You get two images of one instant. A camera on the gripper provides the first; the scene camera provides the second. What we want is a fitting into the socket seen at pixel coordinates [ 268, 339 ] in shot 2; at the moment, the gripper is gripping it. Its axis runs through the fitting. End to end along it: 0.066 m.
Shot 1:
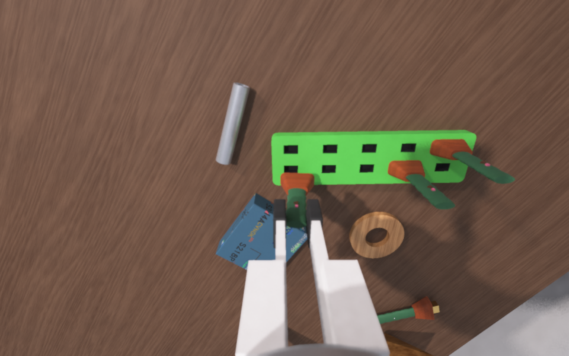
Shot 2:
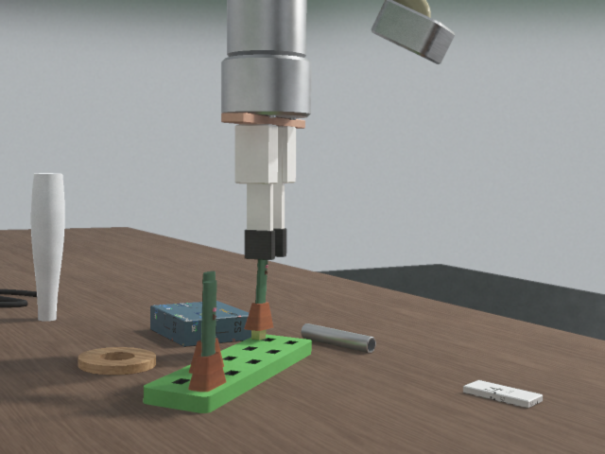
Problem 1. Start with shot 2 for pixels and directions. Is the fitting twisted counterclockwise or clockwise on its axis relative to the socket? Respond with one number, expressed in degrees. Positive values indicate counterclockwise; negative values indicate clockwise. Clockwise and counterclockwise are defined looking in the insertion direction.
-1

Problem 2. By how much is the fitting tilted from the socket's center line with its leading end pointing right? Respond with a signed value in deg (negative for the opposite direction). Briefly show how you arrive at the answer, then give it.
Leading end at (258, 338)
50 mm back along its center line: (262, 267)
If it were straight, that would be at (260, 267)
The difference has a component of 1.9 px right
At about 1.44 px/mm, that's 1.9 / 1.44 = 1.3 mm
Its back end leans asin(1.3 / 50) = 1° that way, so its leading end points left
Answer: -1

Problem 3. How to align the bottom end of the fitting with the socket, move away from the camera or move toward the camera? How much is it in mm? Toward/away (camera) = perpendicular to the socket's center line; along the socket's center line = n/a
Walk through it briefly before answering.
Shot 2: leading end at (258, 338), socket at (268, 339)
Shot 1: leading end at (297, 176), socket at (290, 169)
Let g be the gap along the axis, d the offset away from shot 2's camera, and s the offset to the right in shot 2
s ≈ -7.3 mm
In shot 2 it looks 0.5 mm out along the axis: 0.97 g + 0.22 d = 0.5
In shot 1 it looks 4.7 mm across the axis (right is positive): -0.94 d - 0.33 s = 4.7
Solving: g = 1.1 mm, d = -2.4 mm
Answer: away, 2.4 mm

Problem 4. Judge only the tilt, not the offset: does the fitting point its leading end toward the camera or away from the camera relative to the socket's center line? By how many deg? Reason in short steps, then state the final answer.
If it were straight, the fitting would be seen about 77° from end-on
It's seen about 81° from end-on
Its back end leans 81 - 77 = 4° away from the camera, so its leading end points toward the camera
Answer: toward, 4°

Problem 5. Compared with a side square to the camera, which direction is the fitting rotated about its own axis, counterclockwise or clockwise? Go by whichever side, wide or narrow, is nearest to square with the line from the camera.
clockwise
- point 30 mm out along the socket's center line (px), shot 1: (292, 186)
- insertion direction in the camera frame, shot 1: [-0.01, -0.42, 0.91]
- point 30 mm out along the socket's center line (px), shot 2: (270, 297)
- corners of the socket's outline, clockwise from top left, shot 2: (260, 340), (267, 337), (276, 338), (270, 341)
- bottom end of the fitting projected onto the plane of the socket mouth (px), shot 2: (258, 340)
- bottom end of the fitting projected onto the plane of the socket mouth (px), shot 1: (297, 176)
